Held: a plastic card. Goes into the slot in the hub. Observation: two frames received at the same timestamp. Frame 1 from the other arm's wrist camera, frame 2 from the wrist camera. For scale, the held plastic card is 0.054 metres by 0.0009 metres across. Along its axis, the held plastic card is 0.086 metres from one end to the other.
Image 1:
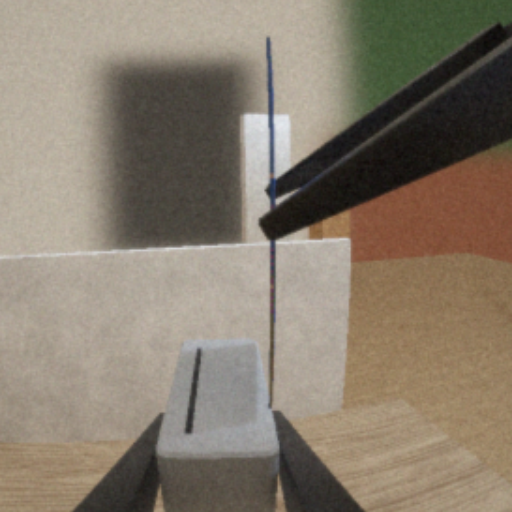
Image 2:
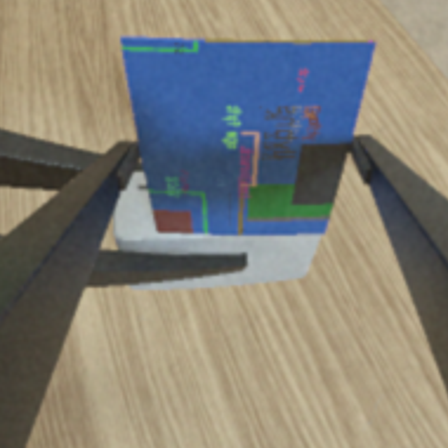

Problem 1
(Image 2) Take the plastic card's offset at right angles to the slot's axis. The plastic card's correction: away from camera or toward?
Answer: Away from the camera.
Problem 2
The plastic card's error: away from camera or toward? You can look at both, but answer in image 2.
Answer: Toward the camera.
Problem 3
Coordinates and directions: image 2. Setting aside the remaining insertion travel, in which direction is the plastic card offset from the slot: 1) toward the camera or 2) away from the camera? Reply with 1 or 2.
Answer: 1
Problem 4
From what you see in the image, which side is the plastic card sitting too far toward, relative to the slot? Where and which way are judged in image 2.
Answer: The right
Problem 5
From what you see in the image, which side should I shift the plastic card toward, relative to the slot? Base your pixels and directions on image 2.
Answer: The left
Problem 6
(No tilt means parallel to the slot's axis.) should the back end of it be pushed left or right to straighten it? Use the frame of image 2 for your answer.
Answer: right
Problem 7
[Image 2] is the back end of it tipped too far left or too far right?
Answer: left
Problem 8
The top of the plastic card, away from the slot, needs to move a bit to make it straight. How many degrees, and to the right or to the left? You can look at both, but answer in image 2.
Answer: 2° to the right
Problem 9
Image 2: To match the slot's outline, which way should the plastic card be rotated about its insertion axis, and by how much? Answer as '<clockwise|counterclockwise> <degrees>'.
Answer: counterclockwise 7
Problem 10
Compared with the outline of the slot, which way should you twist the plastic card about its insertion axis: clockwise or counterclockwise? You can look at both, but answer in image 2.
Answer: Twist it counterclockwise.
